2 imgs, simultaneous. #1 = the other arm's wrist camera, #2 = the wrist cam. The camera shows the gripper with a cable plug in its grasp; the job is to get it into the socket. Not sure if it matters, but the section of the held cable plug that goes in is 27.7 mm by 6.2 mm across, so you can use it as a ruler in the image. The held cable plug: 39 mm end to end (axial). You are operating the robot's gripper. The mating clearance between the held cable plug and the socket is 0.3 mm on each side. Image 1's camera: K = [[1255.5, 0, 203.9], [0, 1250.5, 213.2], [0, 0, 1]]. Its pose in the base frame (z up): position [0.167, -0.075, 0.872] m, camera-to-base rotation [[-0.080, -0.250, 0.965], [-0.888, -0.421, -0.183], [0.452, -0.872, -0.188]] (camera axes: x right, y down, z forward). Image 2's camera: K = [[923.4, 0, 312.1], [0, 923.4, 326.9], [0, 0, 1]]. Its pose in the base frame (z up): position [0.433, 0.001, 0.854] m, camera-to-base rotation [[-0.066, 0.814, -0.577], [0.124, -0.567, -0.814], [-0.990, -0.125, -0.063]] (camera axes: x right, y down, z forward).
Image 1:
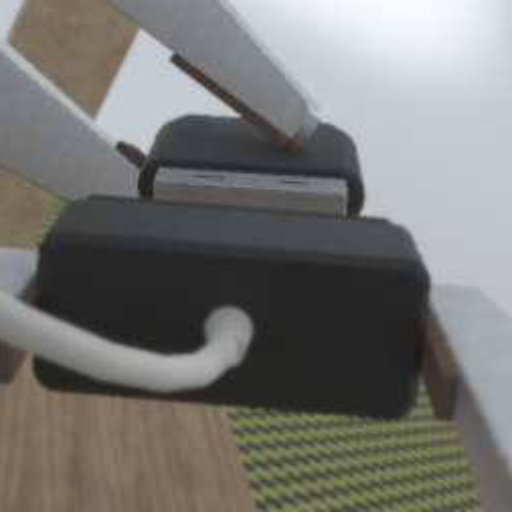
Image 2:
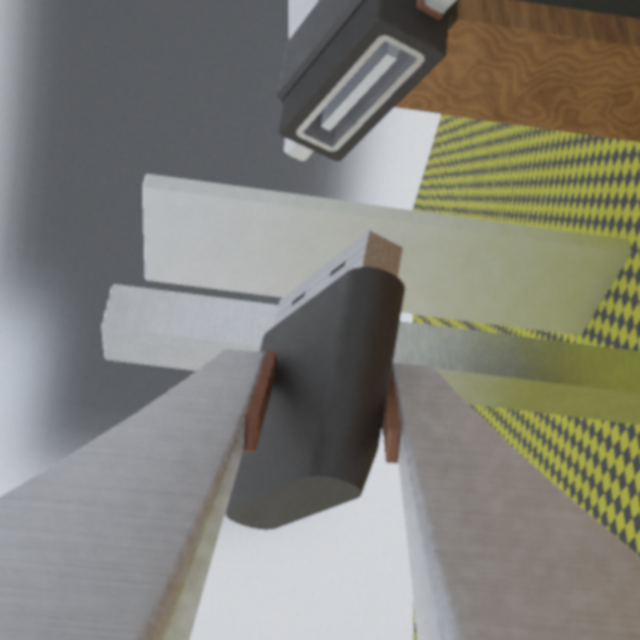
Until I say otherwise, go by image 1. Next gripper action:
Swing the cable plug's rear end 4° away from the camera, pivoting on its leading end. Shift the cable plug 1.5 mm left and 1.6 mm toward the camera. Then slide it straight in.
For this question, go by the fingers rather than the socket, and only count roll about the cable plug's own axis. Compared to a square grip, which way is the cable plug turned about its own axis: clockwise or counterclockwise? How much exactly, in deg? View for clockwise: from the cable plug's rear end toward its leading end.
Clockwise, 29°
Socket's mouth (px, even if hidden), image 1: [233, 262]
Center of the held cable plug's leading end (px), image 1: [249, 206]
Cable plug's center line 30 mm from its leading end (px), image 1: [255, 154]
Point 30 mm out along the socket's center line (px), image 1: [238, 203]
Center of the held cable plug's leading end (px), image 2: [337, 274]
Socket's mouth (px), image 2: [356, 97]
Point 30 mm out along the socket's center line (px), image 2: [337, 238]
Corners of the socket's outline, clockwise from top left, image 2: [384, 39], [418, 58], [332, 147], [301, 133]
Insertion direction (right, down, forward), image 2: [0.12, -0.87, 0.48]
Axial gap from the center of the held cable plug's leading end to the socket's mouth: 35.5 mm
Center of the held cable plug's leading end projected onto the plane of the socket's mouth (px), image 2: [359, 106]
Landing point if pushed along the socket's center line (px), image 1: [245, 276]
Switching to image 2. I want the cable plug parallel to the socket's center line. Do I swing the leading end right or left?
Left
